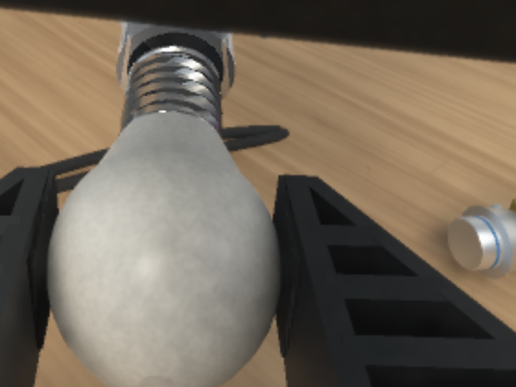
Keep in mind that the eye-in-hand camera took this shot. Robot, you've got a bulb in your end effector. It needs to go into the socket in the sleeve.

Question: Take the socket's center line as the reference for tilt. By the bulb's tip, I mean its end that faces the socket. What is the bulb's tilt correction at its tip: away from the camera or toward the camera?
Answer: The tip needs 2° away from the camera.
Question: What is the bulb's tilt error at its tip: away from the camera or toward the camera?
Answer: The tip is off by 2° toward the camera.
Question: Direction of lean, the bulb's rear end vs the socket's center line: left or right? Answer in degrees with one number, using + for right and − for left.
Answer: -1
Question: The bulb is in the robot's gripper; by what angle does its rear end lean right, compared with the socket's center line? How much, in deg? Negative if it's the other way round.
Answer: -1
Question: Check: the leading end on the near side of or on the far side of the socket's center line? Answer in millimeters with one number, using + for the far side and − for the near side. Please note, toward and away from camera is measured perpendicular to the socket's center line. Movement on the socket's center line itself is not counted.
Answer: 0.2
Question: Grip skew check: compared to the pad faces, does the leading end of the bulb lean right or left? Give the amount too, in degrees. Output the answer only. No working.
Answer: 1° right
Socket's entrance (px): (175, 72)
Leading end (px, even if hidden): (174, 79)
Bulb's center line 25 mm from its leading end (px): (167, 193)
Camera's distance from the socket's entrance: 11.6 cm
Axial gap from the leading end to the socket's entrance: 1.9 mm
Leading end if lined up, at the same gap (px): (175, 78)
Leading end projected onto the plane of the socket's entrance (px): (174, 73)
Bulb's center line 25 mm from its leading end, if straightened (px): (170, 188)
